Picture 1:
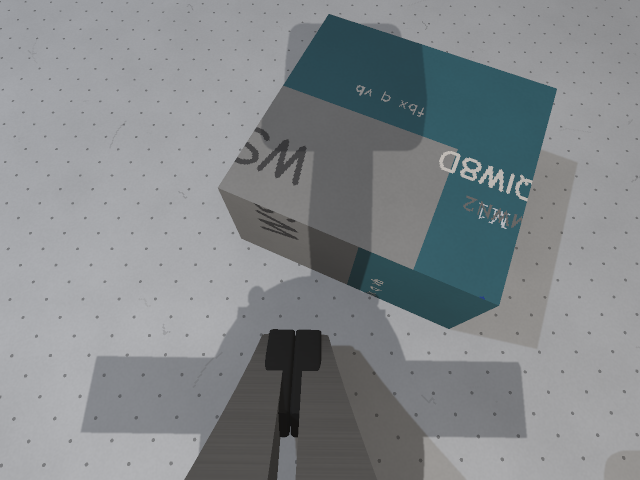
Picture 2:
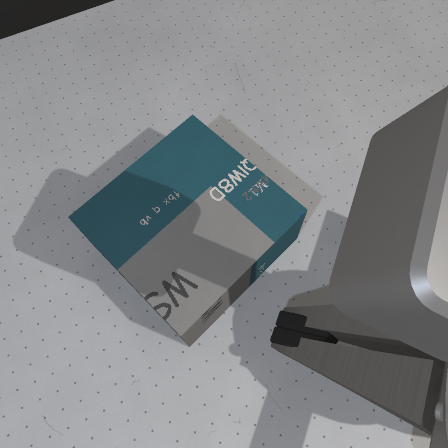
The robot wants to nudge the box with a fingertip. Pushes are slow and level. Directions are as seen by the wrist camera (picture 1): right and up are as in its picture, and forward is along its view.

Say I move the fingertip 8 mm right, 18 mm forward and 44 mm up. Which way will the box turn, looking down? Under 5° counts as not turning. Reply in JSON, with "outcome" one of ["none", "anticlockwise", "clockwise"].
{"outcome": "clockwise"}
